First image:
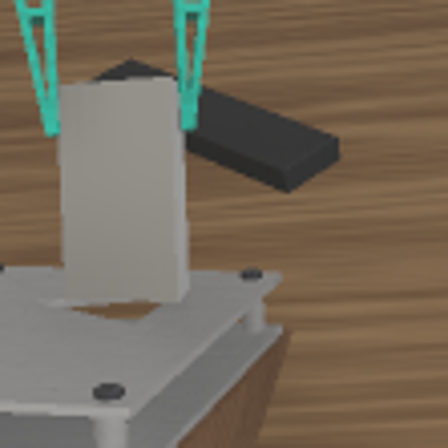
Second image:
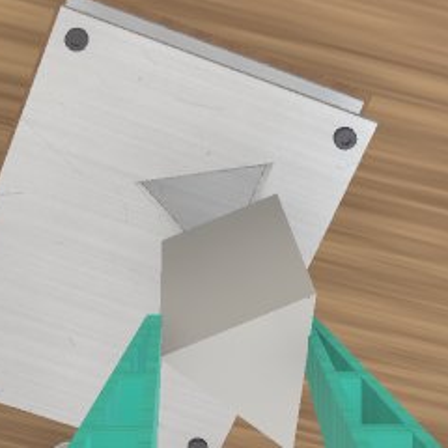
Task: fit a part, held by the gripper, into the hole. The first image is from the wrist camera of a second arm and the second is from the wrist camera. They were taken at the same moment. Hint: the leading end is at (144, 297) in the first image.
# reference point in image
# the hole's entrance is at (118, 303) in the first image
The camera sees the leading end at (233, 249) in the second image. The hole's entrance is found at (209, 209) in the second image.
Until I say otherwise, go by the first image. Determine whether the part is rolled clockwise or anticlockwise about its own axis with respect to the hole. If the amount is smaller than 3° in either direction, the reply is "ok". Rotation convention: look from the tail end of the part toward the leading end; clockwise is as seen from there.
anticlockwise
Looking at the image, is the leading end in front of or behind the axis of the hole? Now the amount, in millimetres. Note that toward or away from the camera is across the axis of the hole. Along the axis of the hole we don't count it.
in front, 8.0 mm
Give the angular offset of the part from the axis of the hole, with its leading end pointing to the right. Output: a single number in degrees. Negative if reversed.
-0.9
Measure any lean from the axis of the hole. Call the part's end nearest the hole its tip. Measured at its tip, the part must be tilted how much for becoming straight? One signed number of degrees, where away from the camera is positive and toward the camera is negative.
+8.4°
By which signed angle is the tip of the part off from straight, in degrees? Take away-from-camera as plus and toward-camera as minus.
-8.4°
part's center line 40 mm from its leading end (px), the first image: (136, 96)
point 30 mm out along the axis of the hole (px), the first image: (110, 159)
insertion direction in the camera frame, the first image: [0.03, 0.98, 0.21]
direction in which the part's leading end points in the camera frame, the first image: [0.03, 1.00, 0.07]
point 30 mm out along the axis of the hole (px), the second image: (215, 297)
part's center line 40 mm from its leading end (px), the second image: (253, 358)
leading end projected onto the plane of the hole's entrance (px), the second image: (232, 241)
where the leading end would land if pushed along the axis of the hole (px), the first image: (145, 311)
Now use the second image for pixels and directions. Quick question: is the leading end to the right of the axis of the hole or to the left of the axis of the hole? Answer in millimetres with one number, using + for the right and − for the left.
4.5
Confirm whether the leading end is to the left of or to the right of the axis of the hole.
right
